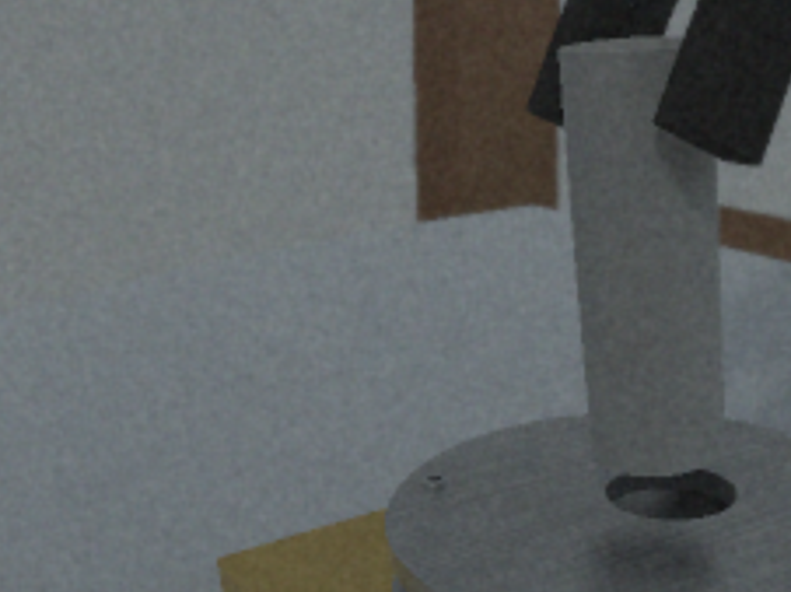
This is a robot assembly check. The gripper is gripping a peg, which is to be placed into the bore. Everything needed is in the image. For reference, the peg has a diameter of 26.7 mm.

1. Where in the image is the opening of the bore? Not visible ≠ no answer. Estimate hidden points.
(671, 491)

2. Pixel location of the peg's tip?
(658, 445)

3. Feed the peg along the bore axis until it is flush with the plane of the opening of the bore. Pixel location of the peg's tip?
(657, 501)

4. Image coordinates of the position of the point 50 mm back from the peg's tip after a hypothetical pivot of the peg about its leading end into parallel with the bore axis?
(665, 195)

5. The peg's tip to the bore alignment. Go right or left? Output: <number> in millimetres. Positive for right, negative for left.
3

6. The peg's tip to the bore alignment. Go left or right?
Right

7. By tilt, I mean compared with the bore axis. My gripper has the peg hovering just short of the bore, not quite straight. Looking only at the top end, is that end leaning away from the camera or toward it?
Toward the camera.

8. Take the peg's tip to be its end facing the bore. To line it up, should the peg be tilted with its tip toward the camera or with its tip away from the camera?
Tilt it 5° with its tip toward the camera.

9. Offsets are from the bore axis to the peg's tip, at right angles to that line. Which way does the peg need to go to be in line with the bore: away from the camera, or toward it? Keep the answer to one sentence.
It needs to go away from the camera.

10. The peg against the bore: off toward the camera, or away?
toward the camera

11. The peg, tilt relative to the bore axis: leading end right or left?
Right

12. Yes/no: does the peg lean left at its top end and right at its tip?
yes
